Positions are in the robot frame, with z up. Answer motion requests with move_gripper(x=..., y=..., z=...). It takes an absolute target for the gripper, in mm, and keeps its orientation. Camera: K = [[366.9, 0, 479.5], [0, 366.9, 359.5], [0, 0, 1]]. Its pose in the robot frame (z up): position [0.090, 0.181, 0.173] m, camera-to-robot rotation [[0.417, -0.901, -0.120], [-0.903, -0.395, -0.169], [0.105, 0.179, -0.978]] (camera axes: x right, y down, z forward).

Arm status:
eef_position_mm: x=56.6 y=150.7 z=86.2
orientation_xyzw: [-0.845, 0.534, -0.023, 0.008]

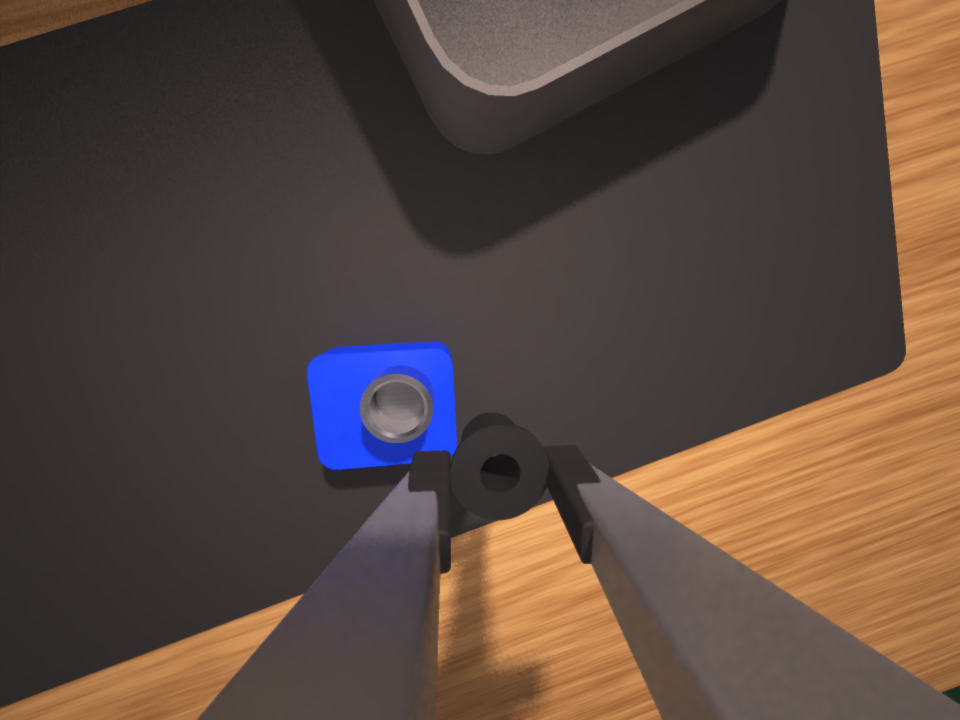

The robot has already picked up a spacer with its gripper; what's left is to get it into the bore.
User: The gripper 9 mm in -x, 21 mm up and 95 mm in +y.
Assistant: move_gripper(x=47.6, y=245.7, z=107.2)
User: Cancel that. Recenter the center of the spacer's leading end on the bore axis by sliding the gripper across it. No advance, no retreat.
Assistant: move_gripper(x=48.4, y=179.0, z=86.2)
